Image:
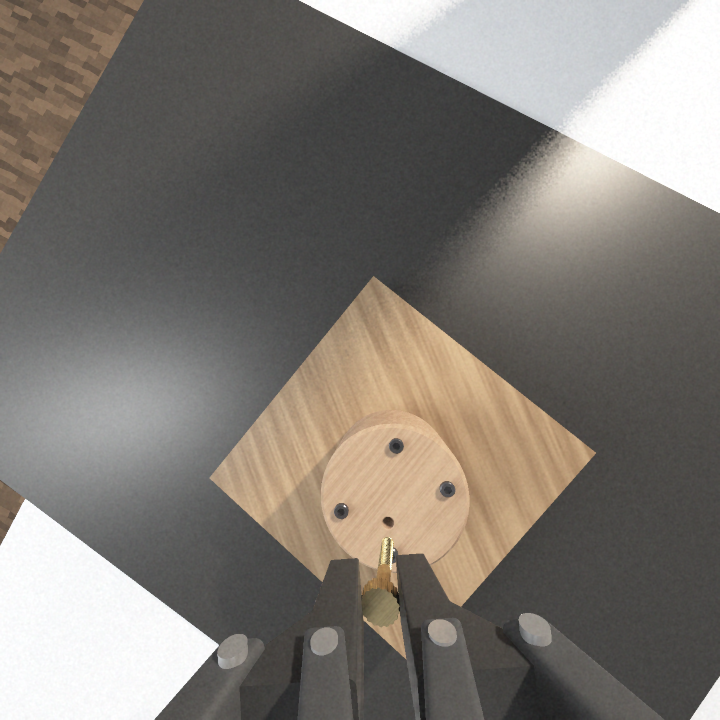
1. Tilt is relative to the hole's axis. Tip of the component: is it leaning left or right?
Right.
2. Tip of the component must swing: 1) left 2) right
1
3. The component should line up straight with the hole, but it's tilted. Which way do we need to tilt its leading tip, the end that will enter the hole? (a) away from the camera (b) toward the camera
a
